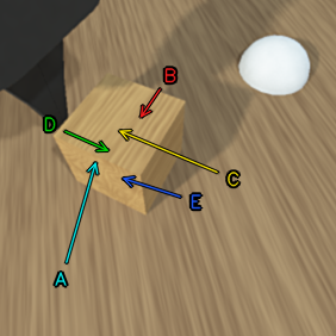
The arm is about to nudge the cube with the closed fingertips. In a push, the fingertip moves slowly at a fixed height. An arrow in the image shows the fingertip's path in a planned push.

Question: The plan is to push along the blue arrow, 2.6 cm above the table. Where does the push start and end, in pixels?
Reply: From (180, 196) to (123, 178)

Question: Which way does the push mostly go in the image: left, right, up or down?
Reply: left

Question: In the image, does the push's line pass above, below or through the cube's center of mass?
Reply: Below it

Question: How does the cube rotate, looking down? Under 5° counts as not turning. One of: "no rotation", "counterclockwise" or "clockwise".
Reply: clockwise
